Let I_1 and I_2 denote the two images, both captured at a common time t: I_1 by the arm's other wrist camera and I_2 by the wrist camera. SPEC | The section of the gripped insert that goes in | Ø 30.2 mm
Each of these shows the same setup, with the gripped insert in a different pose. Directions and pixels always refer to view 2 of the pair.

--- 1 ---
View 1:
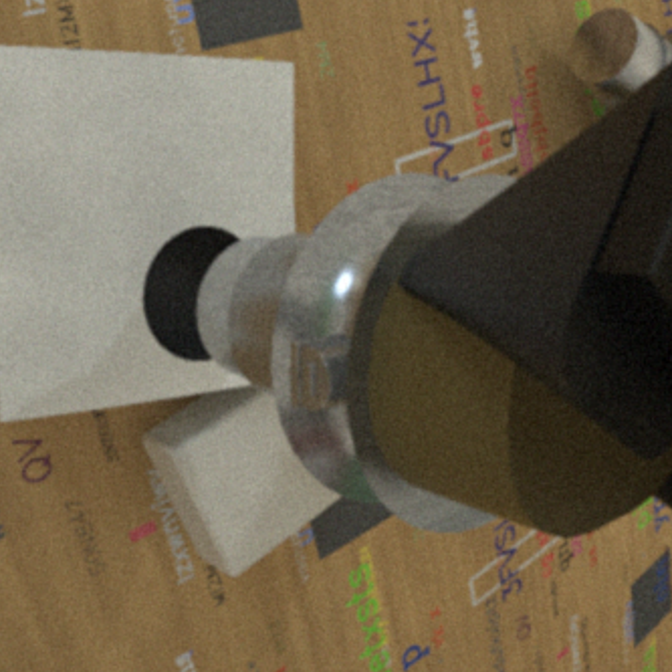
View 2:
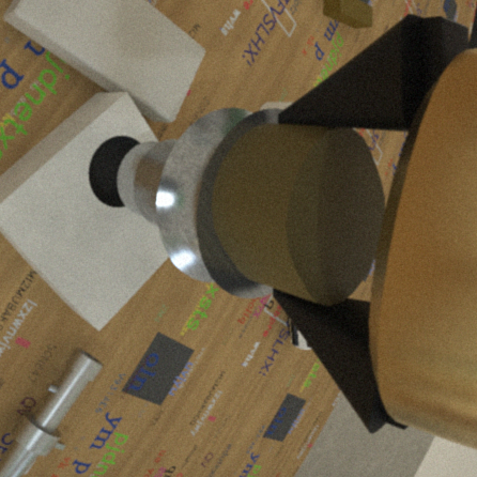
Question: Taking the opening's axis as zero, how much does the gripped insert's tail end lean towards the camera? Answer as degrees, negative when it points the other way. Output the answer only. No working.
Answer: 0
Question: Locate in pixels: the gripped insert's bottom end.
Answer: (148, 178)

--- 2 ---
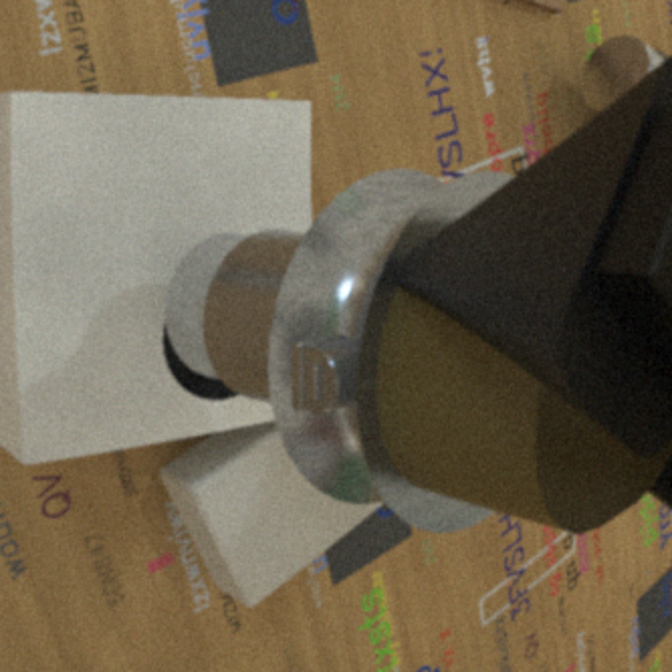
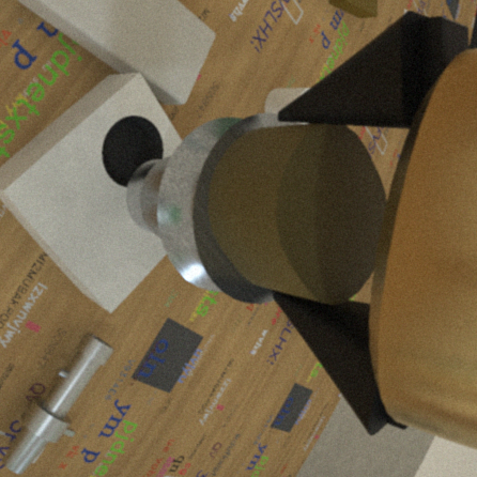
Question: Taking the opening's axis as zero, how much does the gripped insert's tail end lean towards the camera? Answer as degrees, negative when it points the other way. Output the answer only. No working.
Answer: 5
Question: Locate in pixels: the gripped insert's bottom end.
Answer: (157, 196)

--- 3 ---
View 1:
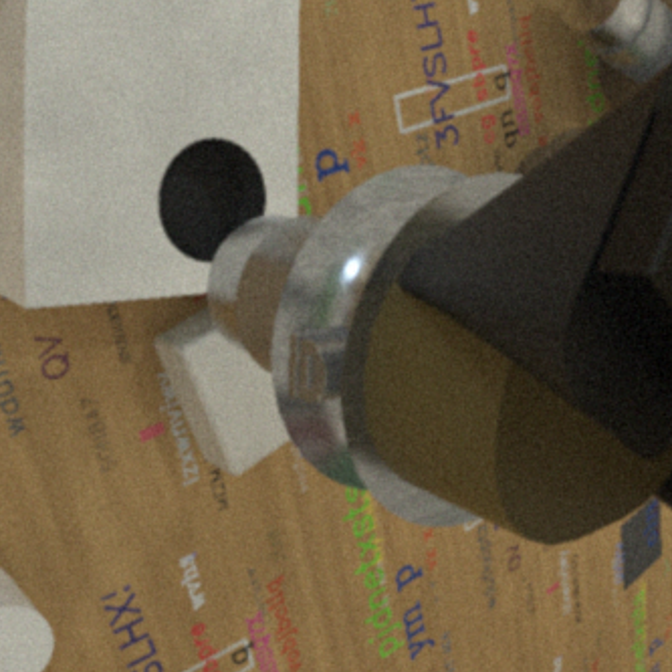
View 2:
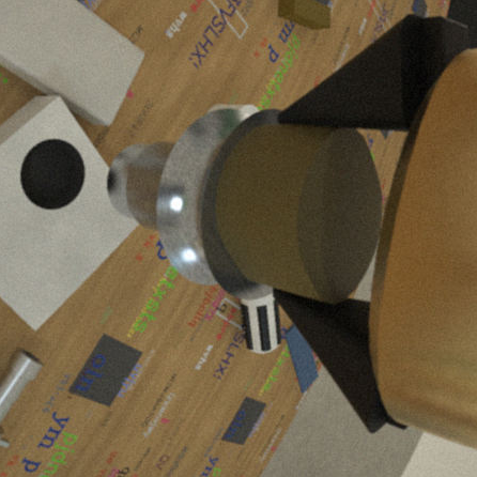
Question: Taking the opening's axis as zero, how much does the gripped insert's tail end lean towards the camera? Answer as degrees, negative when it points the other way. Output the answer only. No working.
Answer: -3
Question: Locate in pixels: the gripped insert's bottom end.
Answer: (137, 181)

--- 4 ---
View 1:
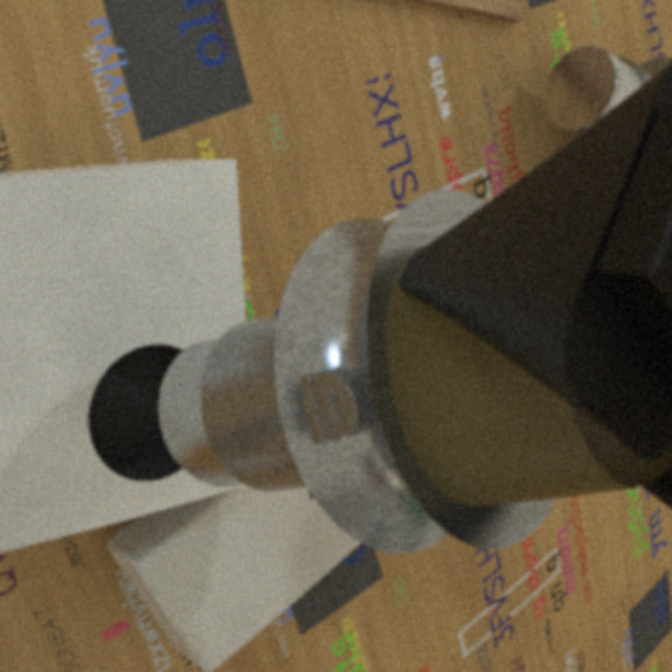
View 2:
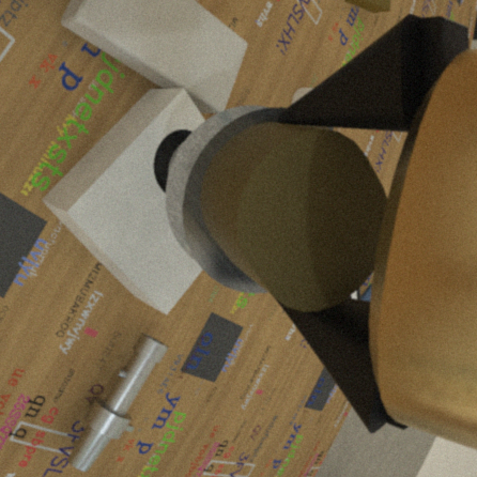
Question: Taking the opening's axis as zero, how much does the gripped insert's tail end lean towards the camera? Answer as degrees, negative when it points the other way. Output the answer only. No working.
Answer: 20
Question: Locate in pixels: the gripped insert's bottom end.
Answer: (201, 170)
